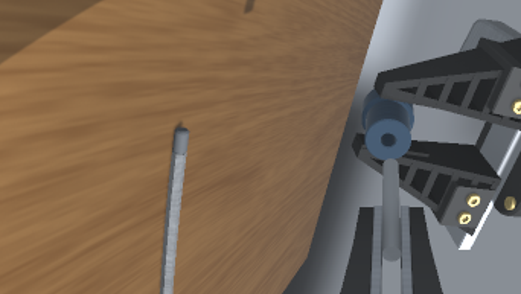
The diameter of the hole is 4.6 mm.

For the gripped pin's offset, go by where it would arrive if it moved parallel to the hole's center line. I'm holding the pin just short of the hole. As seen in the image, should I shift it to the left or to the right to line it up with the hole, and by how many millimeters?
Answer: To the left, 0.7 mm
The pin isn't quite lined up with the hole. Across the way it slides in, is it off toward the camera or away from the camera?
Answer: toward
